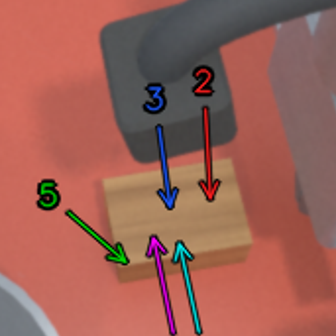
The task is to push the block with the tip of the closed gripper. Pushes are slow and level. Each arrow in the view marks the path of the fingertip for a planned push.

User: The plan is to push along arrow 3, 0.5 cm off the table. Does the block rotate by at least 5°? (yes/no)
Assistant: no
